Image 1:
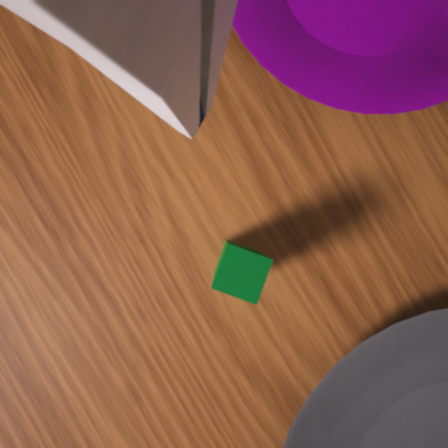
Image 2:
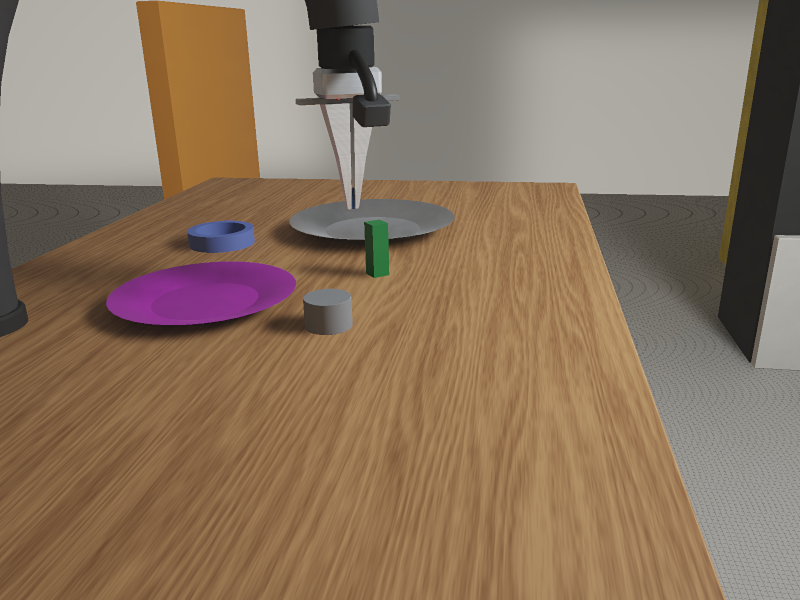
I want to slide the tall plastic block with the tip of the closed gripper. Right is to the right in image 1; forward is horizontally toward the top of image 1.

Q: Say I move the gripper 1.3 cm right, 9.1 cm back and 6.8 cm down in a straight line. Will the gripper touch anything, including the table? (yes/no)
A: yes
